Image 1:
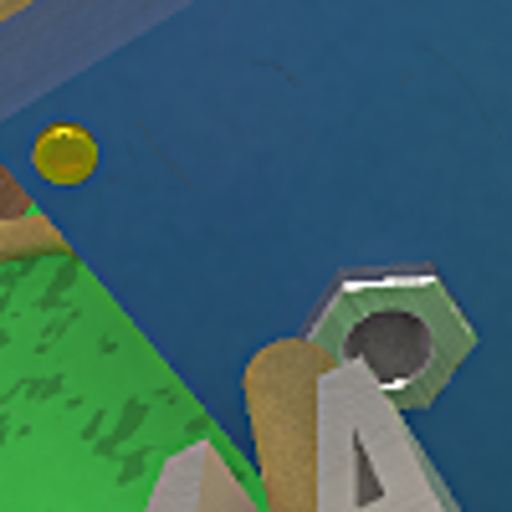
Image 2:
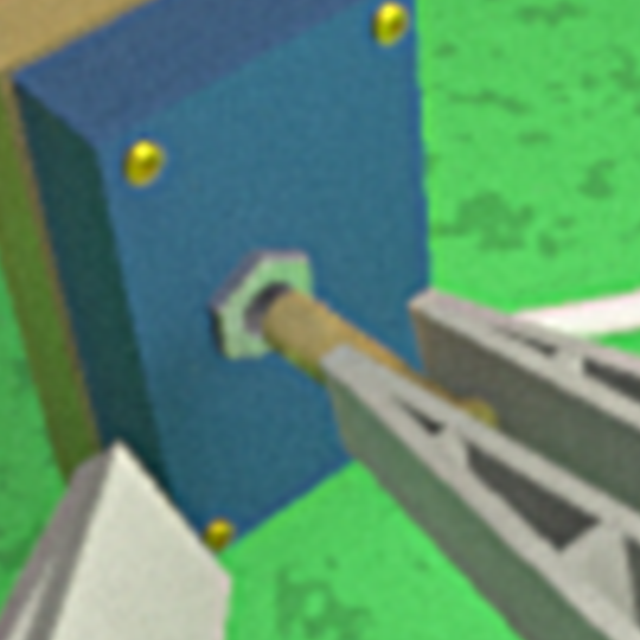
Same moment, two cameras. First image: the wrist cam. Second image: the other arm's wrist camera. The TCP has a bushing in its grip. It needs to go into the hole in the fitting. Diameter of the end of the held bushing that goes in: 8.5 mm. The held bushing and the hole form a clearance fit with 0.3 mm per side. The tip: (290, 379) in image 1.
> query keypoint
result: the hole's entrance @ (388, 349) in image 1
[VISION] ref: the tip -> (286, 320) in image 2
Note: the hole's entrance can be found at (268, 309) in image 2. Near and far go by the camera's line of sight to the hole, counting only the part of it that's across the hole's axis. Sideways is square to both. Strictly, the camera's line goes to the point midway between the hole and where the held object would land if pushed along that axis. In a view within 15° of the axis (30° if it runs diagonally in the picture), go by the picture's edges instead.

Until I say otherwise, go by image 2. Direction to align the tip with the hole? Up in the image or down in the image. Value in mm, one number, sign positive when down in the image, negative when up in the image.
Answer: 0.5

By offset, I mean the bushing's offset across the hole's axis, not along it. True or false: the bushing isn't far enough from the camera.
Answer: True

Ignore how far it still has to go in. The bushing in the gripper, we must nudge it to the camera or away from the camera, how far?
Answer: Away from the camera, 13.7 mm.

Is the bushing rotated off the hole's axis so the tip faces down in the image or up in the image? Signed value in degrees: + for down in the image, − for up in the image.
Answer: 3

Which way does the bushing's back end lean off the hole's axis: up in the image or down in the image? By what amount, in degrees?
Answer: 3 degrees up
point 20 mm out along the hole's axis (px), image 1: (425, 477)
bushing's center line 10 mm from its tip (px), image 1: (306, 442)
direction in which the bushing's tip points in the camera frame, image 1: [-0.14, -0.57, 0.81]
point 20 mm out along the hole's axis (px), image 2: (358, 384)
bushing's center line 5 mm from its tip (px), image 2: (311, 337)
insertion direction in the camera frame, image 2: [-0.68, -0.51, 0.52]
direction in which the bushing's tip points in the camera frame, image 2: [-0.71, -0.46, 0.54]
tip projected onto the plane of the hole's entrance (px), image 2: (224, 267)
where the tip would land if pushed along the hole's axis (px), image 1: (272, 294)

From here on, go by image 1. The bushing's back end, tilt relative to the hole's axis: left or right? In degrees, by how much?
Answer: 1 degree right
